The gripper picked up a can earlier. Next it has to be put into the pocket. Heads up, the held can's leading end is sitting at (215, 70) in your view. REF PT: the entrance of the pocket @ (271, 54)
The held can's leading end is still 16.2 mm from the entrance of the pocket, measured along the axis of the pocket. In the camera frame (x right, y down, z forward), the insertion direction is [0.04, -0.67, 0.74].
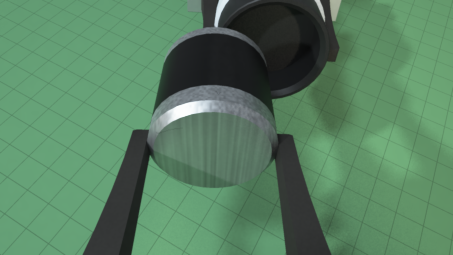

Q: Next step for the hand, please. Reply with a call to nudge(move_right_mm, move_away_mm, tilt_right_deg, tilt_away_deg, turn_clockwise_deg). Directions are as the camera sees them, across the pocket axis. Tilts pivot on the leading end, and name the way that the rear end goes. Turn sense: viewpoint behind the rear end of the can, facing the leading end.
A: nudge(21.1, 3.2, -2, -4, 0)
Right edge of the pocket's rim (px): (320, 53)
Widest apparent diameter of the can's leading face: 91 px
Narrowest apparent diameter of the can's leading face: 74 px
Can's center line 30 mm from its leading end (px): (213, 131)
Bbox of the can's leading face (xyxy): [170, 29, 260, 104]
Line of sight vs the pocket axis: 30 degrees
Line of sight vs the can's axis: 36 degrees
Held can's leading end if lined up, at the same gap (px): (274, 77)
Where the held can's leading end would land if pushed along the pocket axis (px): (218, 48)
